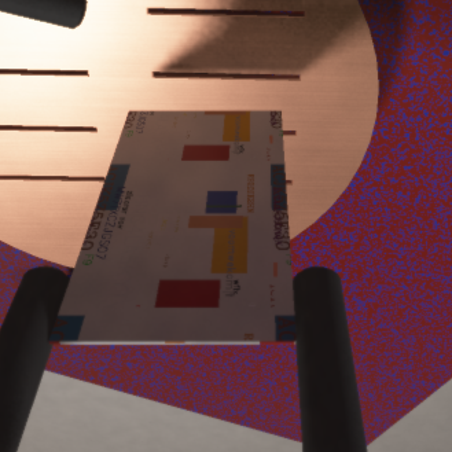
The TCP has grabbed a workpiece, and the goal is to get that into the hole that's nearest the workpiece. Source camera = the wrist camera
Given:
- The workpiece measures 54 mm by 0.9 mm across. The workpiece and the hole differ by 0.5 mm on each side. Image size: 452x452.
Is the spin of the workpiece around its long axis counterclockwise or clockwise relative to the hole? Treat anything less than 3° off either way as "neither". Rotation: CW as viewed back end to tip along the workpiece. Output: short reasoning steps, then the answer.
Across its tip, its midline runs from [132, 111] to [277, 111]
Matched to the hole, that would run from [132, 110] to [277, 113]
So it's rolled about 1° counterclockwise
Final answer: neither
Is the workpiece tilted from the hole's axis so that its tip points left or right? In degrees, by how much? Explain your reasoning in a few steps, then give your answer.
Tip at [205, 111]
50 mm back along its center line: [190, 218]
If it were straight, that would be at [190, 218]
The difference has a component of 0.0 px right
At about 3.65 px/mm, that's 0.0 / 3.65 = 0.0 mm
Its back end leans asin(0.0 / 50) = 0° that way
Final answer: 0°
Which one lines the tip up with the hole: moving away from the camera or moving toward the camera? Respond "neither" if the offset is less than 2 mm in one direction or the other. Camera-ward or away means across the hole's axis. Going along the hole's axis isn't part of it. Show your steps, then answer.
Tip at [205, 111], hole at [226, 76]
Gap along the axis ≈ 15.7 mm
Pushed straight in, it lands at [208, 87]
Its miss has a component of 12.9 px away from the camera
Scale that way ≈ 2.23 px/mm
Offset = 12.9 / 2.23 = 5.8 mm
Final answer: toward
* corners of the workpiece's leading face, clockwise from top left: [132, 110], [277, 110], [277, 112], [133, 112]
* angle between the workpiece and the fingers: 0°
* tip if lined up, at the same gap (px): [224, 100]
